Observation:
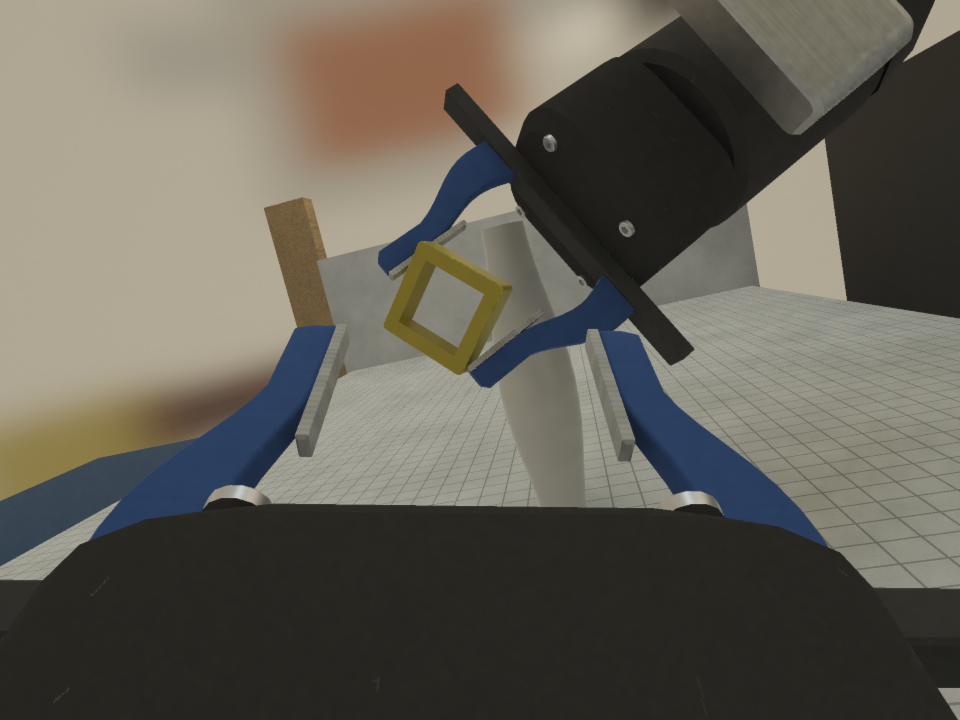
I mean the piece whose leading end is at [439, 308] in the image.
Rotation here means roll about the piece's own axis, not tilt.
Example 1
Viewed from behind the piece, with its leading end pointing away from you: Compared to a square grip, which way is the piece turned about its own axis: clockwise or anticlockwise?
Clockwise

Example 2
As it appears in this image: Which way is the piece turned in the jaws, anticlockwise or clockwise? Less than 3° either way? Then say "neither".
Anticlockwise

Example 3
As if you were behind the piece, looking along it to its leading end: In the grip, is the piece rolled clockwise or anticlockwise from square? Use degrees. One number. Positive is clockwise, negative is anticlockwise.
20

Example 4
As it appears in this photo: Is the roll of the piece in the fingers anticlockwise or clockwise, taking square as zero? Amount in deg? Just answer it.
Anticlockwise, 20°
